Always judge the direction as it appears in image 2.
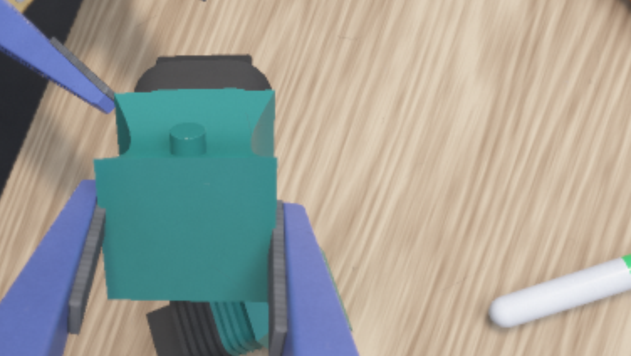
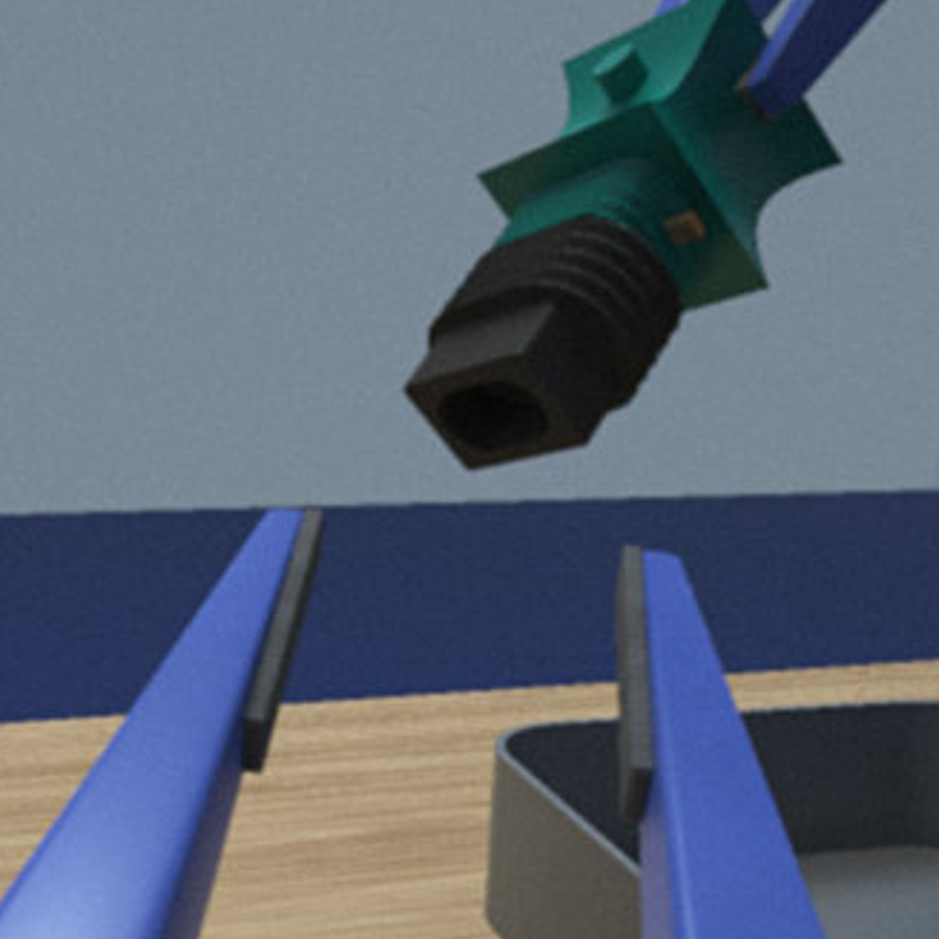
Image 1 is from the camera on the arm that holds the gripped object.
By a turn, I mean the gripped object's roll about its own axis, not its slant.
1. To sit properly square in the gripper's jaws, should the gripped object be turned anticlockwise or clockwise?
Anticlockwise
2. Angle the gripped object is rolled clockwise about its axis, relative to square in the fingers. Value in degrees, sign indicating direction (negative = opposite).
8
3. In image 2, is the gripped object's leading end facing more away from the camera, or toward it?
Toward
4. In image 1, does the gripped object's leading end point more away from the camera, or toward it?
Away
